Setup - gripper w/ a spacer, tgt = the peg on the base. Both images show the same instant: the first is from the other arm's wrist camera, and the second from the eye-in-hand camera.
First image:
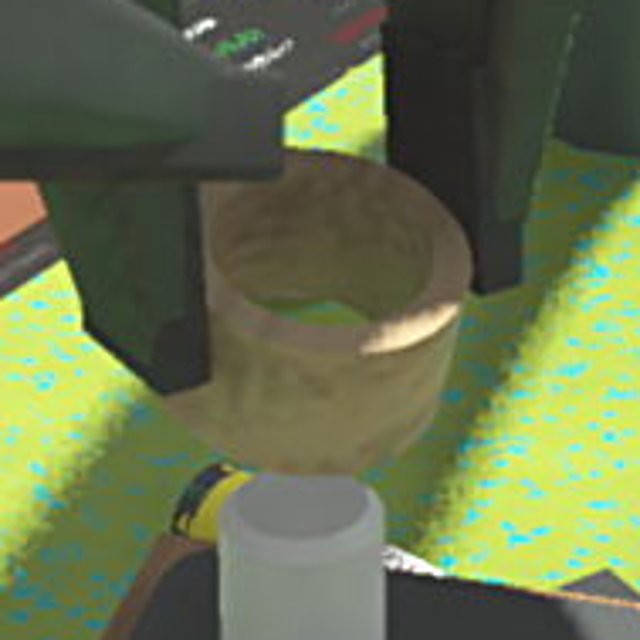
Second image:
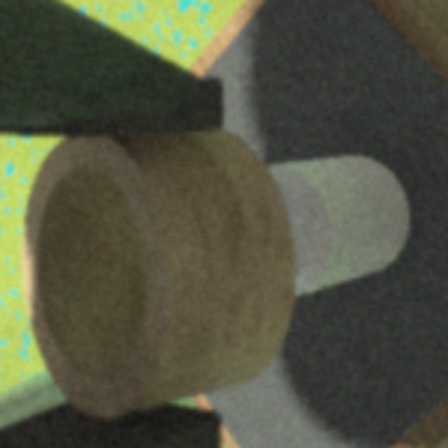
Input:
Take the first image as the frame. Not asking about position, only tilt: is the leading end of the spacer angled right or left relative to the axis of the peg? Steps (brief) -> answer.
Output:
Leading end at (295, 367)
10 mm back along its center line: (308, 305)
If it were straight, that would be at (294, 292)
The difference has a component of 13.4 px right
At about 8.67 px/mm, that's 13.4 / 8.67 = 1.5 mm
Its rear end leans asin(1.5 / 10) = 9° that way, so its leading end points left
Final answer: Left
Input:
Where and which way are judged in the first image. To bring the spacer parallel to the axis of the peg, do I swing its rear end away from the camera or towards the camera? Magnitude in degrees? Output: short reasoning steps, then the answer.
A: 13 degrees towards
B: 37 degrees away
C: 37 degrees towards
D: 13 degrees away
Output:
If it were straight, the spacer would be seen about 59° from end-on
It's seen about 46° from end-on
Its rear end leans 59 - 46 = 13° towards the camera, so its leading end points away from the camera
Final answer: D
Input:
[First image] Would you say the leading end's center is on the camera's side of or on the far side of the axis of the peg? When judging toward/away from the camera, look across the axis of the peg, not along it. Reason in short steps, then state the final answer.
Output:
The first image: leading end at (295, 367), peg at (301, 501)
The second image: leading end at (211, 253), peg at (266, 233)
Let g be the gap along the axis, d the offset away from the first image's camera, and s the offset to the right in the first image
s ≈ -0.5 mm
In the first image it looks 15.4 mm out along the axis: 0.83 g + 0.56 d = 15.4
In the second image it looks 7.8 mm out along the axis: 0.55 g - 0.6 d + 0.58 s = 7.8
Solving: g = 17.1 mm, d = 2.2 mm
Final answer: Far side
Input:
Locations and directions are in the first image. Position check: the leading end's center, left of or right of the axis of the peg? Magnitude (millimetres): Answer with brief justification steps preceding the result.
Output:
Leading end at (295, 367), peg at (301, 501)
Gap along the axis ≈ 17.0 mm
Pushed straight on, it lands at (297, 490)
Its miss has a component of 4.2 px left
Scale that way ≈ 8.35 px/mm
Offset = 4.2 / 8.35 = 0.5 mm
Final answer: Left, 0.5 mm
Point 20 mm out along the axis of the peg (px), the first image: (299, 354)
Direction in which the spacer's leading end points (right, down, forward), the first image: [-0.16, 0.80, 0.58]
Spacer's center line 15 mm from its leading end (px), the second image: (117, 267)
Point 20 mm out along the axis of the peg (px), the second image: (185, 250)
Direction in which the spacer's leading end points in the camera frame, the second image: [0.76, 0.03, 0.64]
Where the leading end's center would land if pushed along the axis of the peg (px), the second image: (278, 238)
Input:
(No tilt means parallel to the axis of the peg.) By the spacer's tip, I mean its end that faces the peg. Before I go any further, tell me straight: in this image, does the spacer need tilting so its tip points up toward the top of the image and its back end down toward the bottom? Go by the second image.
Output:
Yes
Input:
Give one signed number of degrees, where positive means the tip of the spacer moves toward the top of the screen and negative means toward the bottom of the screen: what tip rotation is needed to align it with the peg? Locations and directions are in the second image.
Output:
3
